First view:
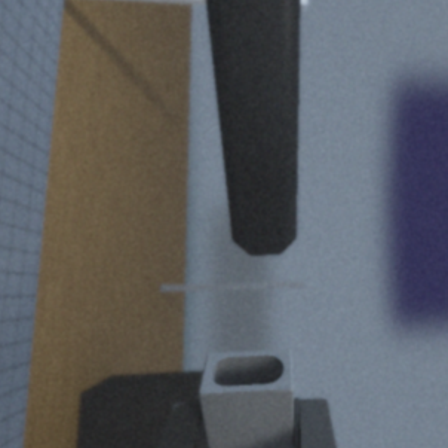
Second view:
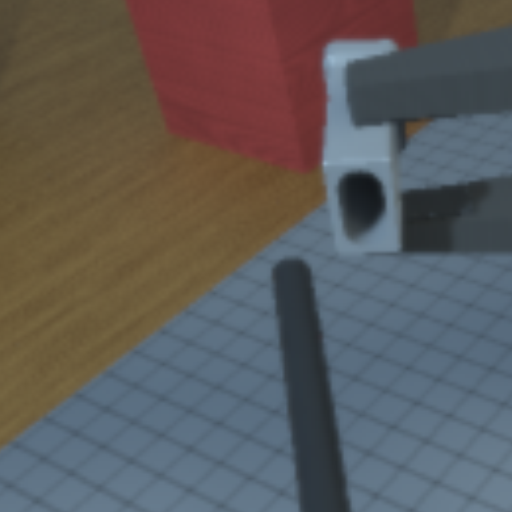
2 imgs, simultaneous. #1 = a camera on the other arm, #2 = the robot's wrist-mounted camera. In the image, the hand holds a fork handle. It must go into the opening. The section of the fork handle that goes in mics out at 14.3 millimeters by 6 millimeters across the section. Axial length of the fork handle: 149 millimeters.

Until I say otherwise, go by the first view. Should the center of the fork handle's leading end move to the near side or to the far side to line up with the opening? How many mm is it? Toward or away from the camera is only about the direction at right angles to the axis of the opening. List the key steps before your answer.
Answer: The first view: leading end at (265, 250), opening at (247, 370)
The second view: leading end at (293, 278), opening at (363, 209)
Let g be the gap along the axis, d the offset away from the first view's camera, and s the offset to the right in the first view
s ≈ 5.9 mm
In the first view it looks 24.3 mm out along the axis: 0.68 g + 0.73 d - 0.03 s = 24.3
In the second view it looks -10.8 mm across the axis (right is positive): -0.97 d - 0.23 s = -10.8
Solving: g = 25.5 mm, d = 9.7 mm
Answer: near side, 9.7 mm

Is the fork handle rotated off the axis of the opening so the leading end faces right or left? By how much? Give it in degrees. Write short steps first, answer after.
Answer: Leading end at (265, 250)
30 mm back along its center line: (259, 119)
If it were straight, that would be at (257, 112)
The difference has a component of 0.0 px left
At about 5.47 px/mm, that's 0.0 / 5.47 = 0.0 mm
Its rear end leans asin(0.0 / 30) = 0° that way
Answer: 0 deg

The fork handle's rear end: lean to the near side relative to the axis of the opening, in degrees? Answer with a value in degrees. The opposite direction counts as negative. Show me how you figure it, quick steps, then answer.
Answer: If it were straight, the fork handle would be seen about 60° from end-on
It's seen about 51° from end-on
Its rear end leans 60 - 51 = 9° to the near side, so its leading end points to the far side
Answer: 9
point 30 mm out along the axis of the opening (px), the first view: (237, 258)
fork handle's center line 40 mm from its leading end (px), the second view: (319, 457)
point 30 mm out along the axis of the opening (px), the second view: (360, 316)
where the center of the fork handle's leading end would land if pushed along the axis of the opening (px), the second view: (303, 189)
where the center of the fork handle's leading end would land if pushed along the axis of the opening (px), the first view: (269, 337)
